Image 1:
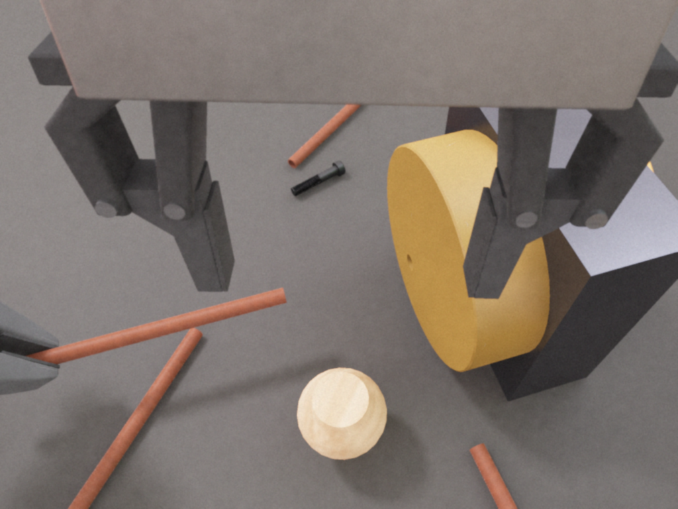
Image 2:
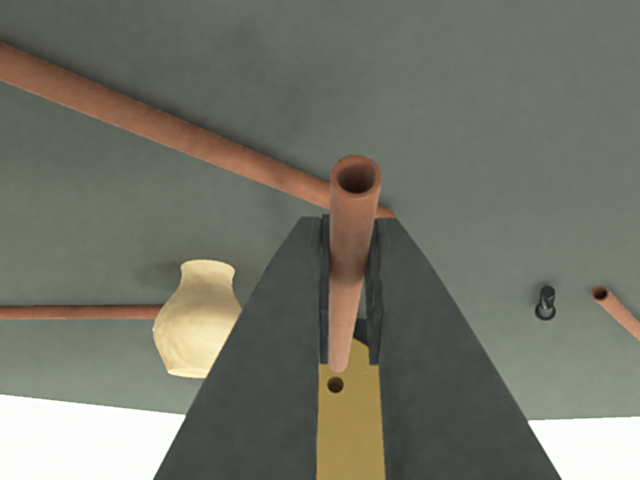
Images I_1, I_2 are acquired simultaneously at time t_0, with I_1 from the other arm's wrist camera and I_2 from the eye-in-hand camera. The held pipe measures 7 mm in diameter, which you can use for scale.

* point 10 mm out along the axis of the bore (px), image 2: (335, 381)
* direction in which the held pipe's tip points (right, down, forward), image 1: [0.96, -0.25, 0.12]
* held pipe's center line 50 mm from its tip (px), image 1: (173, 325)
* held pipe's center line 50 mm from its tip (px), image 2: (340, 331)
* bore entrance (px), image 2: (335, 384)
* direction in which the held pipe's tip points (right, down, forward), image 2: [0.01, 0.39, 0.92]
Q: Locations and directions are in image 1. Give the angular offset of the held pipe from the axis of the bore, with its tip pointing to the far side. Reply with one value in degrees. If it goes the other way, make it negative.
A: 0
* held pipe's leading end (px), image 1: (284, 295)
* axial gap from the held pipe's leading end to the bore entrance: 59.4 mm
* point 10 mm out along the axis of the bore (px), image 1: (389, 267)
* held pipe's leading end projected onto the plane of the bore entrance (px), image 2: (335, 386)
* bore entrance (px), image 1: (410, 262)
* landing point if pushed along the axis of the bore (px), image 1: (410, 261)
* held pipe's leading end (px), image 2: (337, 363)
